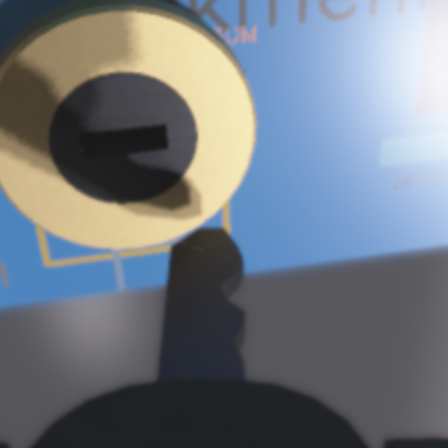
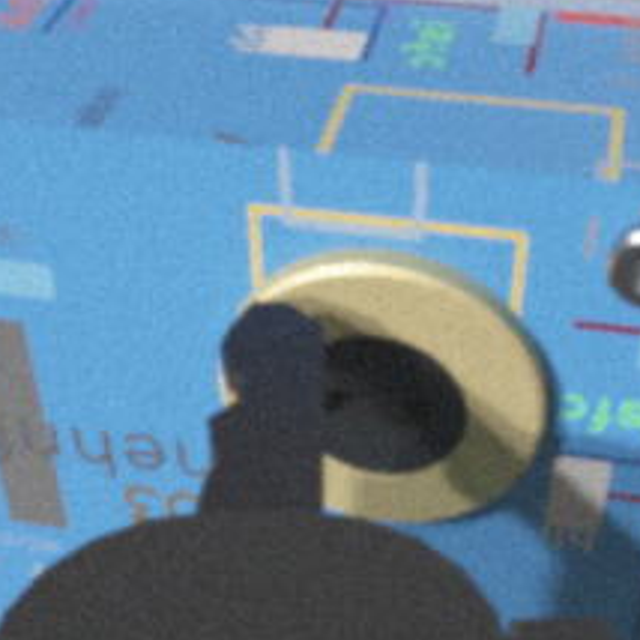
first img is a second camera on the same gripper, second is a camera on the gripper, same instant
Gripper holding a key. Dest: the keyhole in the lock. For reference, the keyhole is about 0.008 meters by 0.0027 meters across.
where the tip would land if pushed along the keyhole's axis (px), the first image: (207, 219)
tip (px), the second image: (270, 314)
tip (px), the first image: (212, 236)

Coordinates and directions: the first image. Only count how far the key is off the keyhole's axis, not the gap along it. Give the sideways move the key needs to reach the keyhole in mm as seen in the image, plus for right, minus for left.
-5.9 mm

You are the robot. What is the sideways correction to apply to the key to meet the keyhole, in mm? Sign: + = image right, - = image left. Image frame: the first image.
-5.9 mm
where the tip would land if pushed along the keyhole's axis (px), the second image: (280, 289)
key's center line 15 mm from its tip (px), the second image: (261, 460)
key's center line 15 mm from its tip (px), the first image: (206, 342)

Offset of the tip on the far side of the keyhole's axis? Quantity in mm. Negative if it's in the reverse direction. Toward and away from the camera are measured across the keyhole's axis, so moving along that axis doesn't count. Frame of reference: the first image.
+10.6

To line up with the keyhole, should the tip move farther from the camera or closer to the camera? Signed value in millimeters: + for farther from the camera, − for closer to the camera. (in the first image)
-10.6

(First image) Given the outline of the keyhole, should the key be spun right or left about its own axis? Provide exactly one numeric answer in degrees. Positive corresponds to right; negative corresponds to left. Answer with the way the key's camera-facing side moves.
0
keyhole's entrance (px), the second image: (378, 408)

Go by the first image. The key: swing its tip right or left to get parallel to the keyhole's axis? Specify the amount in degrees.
12° left

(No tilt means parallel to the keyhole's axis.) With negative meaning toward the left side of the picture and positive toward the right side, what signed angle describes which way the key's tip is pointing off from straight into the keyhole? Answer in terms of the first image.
+12°
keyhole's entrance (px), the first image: (124, 141)
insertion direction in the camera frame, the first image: [-0.21, -0.68, 0.70]
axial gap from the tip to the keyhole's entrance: 3.0 mm
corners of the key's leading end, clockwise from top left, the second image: (252, 300), (285, 300), (287, 328), (254, 328)
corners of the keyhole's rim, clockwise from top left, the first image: (78, 133), (166, 123), (168, 149), (82, 159)

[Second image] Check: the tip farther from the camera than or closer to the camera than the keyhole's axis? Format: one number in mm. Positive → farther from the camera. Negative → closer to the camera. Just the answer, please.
-7.5

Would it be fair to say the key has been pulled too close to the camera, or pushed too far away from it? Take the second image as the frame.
pulled
